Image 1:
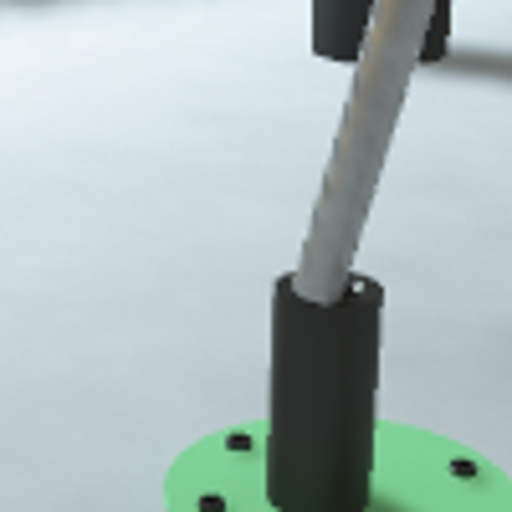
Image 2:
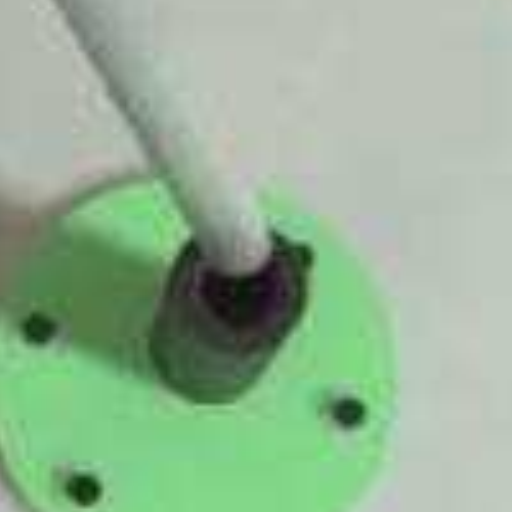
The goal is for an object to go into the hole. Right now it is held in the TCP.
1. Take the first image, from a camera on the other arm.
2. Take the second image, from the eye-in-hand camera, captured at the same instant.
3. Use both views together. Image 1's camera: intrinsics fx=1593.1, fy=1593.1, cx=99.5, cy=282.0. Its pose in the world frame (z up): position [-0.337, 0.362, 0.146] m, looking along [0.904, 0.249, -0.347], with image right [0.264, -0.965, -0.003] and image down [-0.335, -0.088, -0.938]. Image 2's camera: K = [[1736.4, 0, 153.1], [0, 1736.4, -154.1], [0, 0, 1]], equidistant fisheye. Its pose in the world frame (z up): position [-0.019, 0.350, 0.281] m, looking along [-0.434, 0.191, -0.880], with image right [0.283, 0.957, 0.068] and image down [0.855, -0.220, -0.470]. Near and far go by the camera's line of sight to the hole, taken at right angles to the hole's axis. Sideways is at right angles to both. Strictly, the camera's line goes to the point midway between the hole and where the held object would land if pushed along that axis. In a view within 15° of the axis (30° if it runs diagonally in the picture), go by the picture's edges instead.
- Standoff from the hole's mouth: 1.3 mm
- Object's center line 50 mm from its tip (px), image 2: x=178, y=131
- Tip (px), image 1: x=316, y=290
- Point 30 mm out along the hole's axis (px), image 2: x=266, y=229
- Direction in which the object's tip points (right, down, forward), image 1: [-0.20, 0.87, 0.46]
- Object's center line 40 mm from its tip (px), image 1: x=380, y=82
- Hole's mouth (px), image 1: x=328, y=287
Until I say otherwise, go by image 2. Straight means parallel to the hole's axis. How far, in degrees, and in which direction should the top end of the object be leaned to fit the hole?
13° to the right
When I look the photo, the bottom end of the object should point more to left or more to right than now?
left
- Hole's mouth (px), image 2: x=239, y=285
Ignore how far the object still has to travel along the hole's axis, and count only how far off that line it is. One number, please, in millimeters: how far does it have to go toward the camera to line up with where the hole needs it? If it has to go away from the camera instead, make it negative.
+5.2 mm
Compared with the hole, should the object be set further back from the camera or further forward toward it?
Further forward
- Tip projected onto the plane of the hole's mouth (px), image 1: x=316, y=297
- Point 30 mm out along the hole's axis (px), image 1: x=336, y=125
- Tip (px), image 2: x=237, y=243
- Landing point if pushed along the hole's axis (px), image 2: x=236, y=245
